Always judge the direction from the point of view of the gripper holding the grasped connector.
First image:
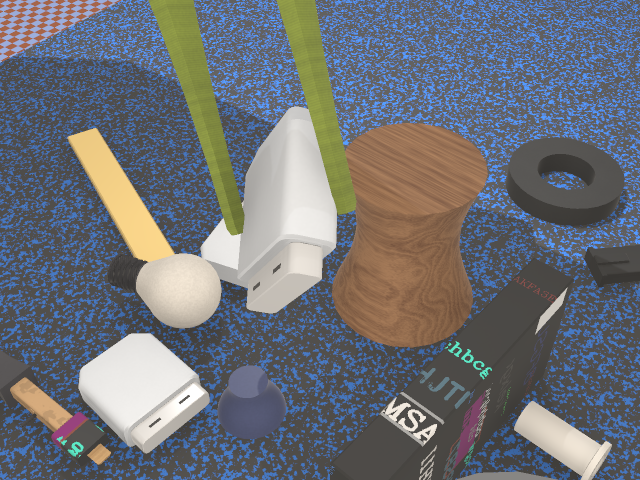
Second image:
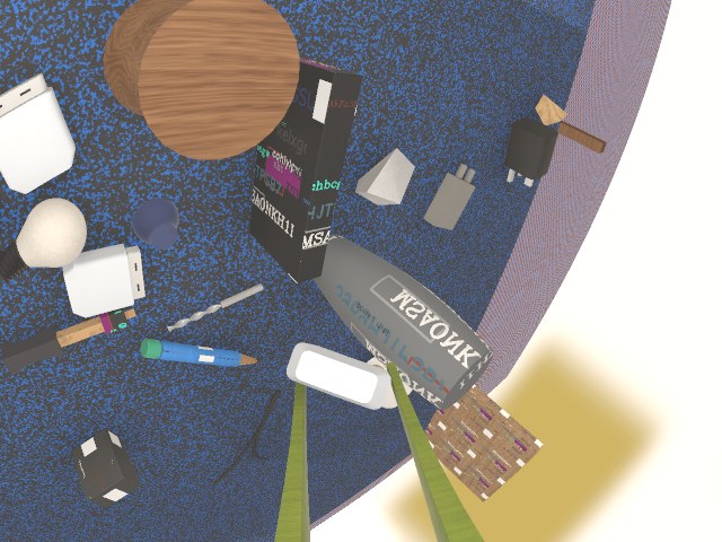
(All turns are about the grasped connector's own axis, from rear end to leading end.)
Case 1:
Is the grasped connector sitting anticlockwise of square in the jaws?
no
